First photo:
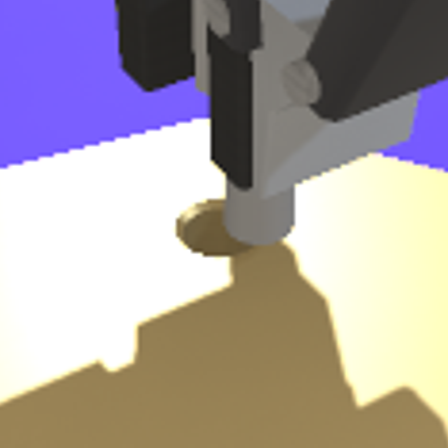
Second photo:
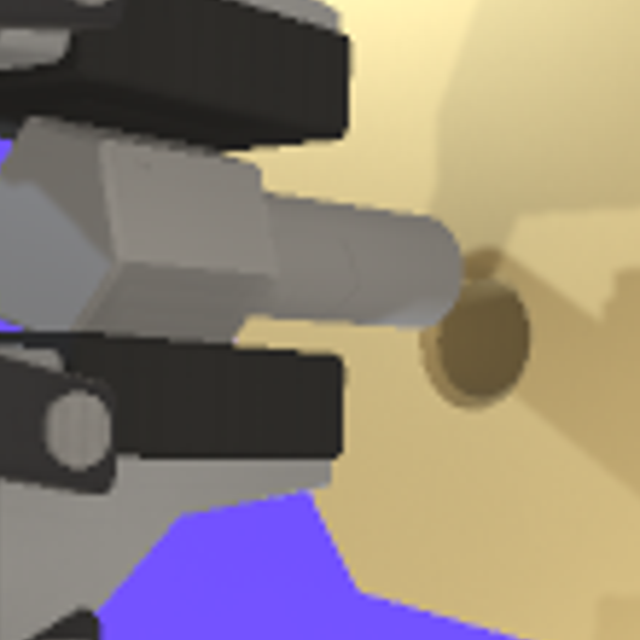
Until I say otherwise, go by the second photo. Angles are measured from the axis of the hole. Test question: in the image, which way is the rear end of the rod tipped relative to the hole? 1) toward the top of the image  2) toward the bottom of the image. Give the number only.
2
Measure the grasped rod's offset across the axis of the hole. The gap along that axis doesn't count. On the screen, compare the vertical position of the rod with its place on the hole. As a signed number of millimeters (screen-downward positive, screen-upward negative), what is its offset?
-5.0 mm
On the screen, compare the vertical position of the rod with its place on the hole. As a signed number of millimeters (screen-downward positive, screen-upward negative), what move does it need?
+5.0 mm
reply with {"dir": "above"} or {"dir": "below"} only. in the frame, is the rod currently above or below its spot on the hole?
{"dir": "above"}
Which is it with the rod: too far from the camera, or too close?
Too far from the camera, 3.9 mm.
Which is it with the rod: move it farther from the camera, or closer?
Move it closer to the camera, 3.9 mm.
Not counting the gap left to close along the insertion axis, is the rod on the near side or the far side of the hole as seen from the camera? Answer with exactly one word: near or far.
far
